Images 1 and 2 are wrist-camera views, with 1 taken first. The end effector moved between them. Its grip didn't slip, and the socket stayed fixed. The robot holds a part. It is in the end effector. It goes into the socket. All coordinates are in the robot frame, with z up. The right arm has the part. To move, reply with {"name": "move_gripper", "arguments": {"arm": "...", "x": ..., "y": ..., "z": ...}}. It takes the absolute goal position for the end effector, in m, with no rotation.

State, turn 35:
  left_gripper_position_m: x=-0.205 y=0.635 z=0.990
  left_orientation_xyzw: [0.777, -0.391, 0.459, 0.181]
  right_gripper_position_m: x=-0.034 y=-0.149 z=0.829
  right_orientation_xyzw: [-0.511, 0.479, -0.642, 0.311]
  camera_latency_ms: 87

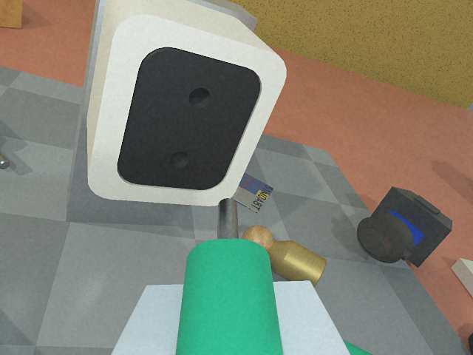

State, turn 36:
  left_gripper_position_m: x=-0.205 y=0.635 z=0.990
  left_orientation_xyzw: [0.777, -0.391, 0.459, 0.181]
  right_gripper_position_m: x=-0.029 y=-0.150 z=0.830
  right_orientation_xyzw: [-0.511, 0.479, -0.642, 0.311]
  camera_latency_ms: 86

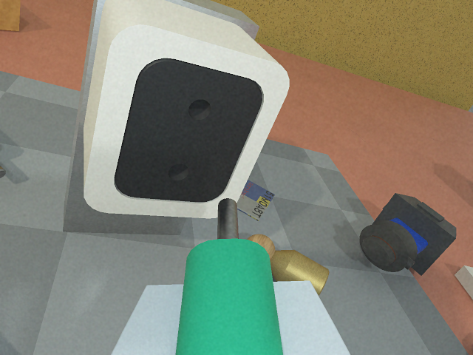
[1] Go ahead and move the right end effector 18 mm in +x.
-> {"name": "move_gripper", "arguments": {"arm": "right", "x": -0.011, "y": -0.150, "z": 0.830}}
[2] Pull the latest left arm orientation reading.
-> [0.777, -0.391, 0.459, 0.181]
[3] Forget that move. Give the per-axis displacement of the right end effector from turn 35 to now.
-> x=0.005 y=-0.001 z=0.001
